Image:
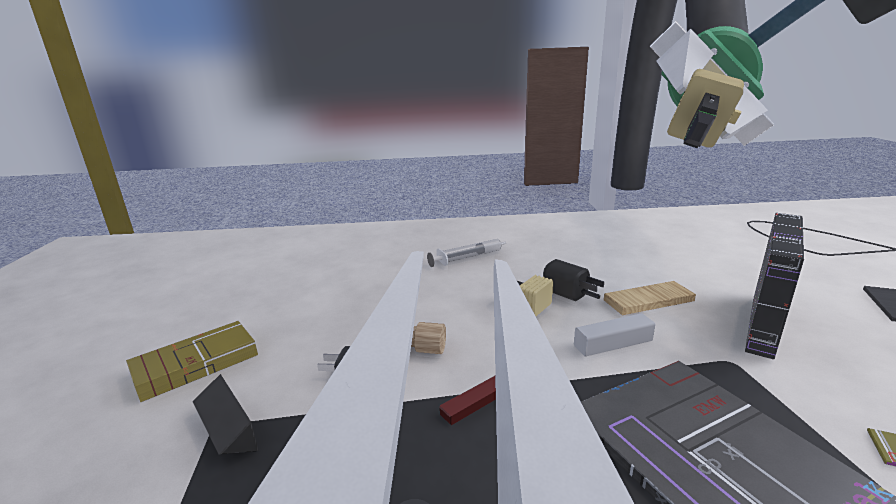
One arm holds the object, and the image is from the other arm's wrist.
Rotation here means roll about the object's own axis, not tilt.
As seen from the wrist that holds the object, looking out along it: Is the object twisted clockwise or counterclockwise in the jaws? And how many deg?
clockwise, 27°
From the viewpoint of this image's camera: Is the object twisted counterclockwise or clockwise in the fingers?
counterclockwise
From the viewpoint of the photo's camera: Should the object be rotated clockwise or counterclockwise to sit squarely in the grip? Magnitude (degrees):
clockwise, 27°
